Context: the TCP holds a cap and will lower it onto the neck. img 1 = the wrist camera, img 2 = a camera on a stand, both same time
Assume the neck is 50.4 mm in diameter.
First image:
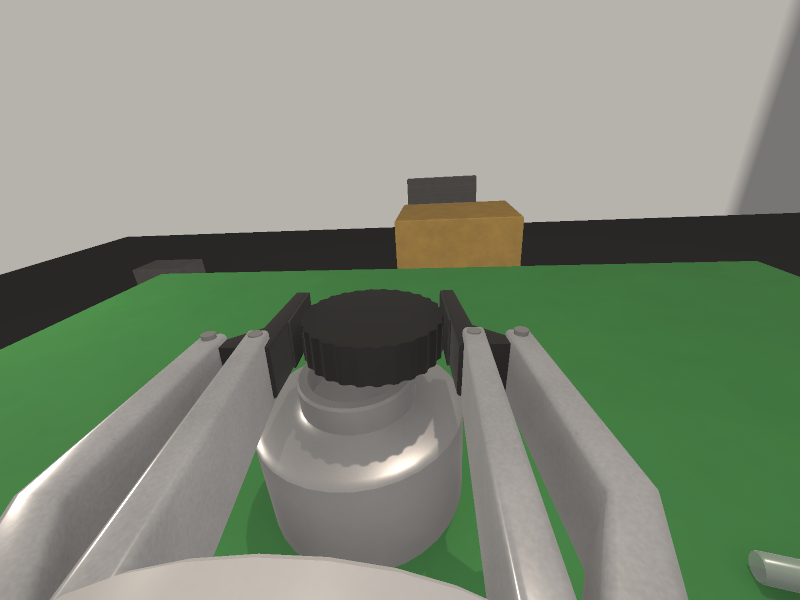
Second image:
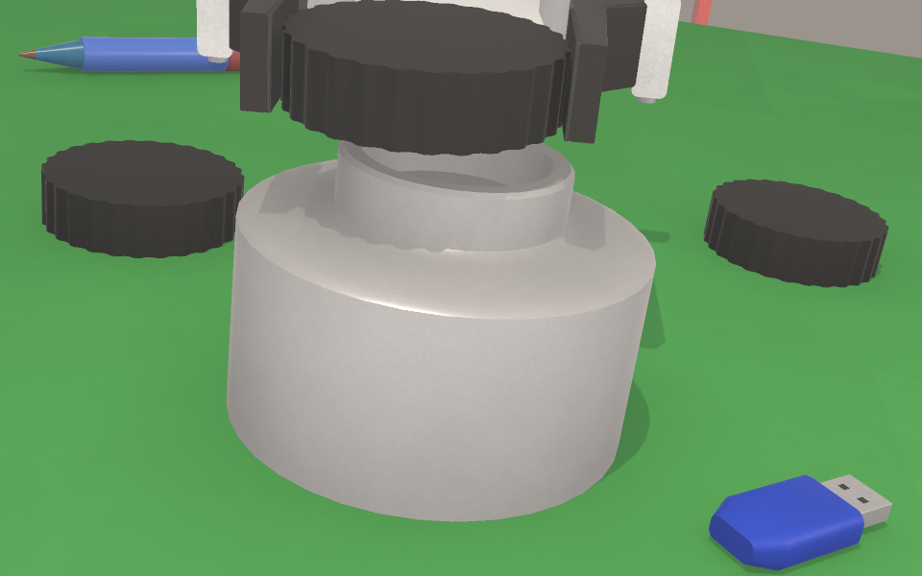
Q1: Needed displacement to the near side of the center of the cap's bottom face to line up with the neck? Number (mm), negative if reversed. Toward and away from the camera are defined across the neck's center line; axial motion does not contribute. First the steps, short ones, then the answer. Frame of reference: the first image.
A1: The first image: leading end at (374, 346), neck at (356, 370)
The second image: leading end at (422, 107), neck at (457, 152)
Let g be the gap along the axis, d the offset away from the first image's camera, and s the offset to the right in the first image
s ≈ 8.8 mm
In the first image it looks 8.5 mm out along the axis: 0.83 g + 0.56 d - 0.02 s = 8.5
In the second image it looks 8.2 mm out along the axis: 0.95 g - 0.29 d - 0.04 s = 8.2
Solving: g = 9.5 mm, d = 1.5 mm
Answer: 1.5

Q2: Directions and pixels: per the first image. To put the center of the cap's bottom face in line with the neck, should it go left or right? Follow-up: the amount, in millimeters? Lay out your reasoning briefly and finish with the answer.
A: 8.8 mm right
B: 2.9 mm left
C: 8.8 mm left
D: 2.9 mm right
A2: Leading end at (374, 346), neck at (356, 370)
Gap along the axis ≈ 9.4 mm
Pushed straight on, it lands at (376, 365)
Its miss has a component of 20.4 px right
Scale that way ≈ 2.33 px/mm
Offset = 20.4 / 2.33 = 8.8 mm
Answer: C

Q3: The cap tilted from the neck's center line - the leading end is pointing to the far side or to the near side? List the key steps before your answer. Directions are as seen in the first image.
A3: If it were straight, the cap would be seen about 59° from end-on
It's seen about 61° from end-on
Its tail end leans 61 - 59 = 2° to the far side, so its leading end points to the near side
Answer: near side
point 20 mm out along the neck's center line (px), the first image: (351, 328)
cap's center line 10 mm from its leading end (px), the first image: (373, 325)
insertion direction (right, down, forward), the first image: [0.06, 0.91, 0.40]
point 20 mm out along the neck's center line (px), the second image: (469, 59)
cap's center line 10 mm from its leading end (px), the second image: (425, 60)
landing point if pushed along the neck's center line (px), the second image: (417, 151)

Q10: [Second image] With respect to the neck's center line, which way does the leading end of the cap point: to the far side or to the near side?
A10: far side

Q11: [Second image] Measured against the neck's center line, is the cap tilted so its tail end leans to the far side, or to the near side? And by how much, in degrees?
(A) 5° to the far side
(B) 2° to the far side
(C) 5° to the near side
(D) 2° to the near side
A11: D
